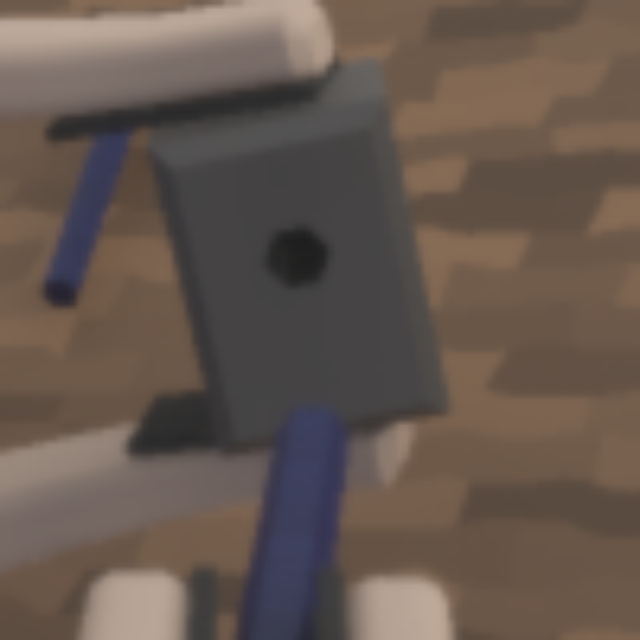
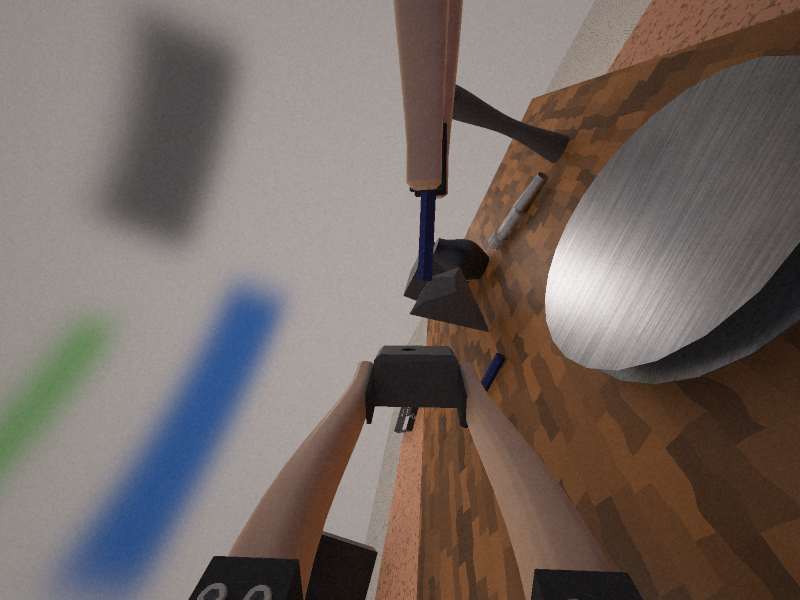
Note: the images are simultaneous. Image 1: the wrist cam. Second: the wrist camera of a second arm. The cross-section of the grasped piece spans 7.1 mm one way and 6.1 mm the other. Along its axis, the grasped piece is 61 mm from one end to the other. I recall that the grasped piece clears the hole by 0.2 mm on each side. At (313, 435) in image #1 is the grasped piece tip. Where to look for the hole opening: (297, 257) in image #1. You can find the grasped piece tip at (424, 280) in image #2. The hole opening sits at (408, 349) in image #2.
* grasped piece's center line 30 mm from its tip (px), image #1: (287, 591)
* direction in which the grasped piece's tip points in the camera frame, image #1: [0.12, -0.32, 0.94]
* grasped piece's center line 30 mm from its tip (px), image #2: (427, 214)
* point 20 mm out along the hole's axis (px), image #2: (408, 307)
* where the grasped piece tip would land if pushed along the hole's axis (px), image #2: (424, 349)
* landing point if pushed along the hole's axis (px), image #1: (309, 322)

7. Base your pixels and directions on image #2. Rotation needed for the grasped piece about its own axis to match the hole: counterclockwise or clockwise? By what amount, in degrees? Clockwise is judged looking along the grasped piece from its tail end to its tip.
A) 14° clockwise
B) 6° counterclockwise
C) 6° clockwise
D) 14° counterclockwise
D

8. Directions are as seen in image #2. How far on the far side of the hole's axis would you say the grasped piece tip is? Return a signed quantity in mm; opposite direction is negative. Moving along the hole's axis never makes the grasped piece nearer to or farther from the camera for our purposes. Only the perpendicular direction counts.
-0.3

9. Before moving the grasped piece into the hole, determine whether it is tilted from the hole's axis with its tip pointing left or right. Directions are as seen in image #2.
left

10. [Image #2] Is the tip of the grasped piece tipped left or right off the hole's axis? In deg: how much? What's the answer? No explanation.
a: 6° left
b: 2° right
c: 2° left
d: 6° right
c

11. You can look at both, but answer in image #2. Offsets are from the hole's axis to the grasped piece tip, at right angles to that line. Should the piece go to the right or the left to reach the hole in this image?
The left

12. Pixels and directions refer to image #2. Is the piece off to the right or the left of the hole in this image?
The right

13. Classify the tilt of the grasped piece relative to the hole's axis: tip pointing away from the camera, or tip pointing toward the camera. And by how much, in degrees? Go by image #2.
away, 5°
